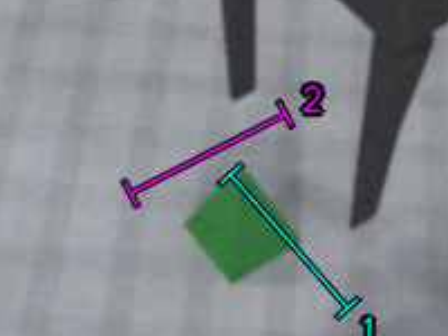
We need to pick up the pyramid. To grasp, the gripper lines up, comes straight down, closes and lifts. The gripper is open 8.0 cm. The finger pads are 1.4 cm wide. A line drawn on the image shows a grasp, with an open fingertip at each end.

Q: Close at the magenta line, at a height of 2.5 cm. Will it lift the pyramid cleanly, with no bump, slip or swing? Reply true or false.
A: false
